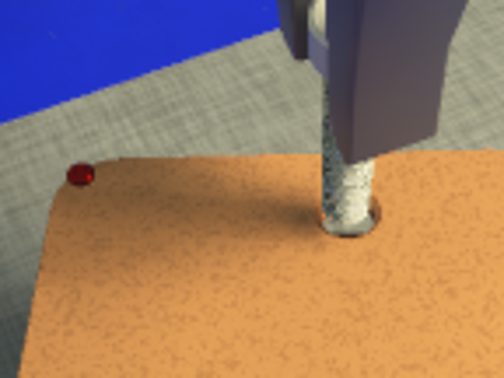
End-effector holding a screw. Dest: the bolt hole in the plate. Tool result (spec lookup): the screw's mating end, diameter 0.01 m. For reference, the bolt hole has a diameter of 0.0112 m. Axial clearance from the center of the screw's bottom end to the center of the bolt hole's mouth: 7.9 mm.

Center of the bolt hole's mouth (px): [348, 213]
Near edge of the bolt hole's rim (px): [348, 233]
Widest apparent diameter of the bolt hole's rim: 53 px
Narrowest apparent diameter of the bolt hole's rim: 41 px
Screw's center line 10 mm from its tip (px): [346, 179]
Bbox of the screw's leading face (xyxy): [322, 186, 368, 225]
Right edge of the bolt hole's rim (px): [374, 212]
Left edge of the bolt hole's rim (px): [321, 213]
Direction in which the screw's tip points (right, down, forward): [-0.08, 0.57, 0.82]
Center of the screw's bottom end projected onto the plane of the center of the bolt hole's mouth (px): [346, 230]
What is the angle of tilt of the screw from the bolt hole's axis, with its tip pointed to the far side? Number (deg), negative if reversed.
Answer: 8
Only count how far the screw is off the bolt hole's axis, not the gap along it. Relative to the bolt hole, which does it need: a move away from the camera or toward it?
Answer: away
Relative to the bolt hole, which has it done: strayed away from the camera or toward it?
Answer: toward
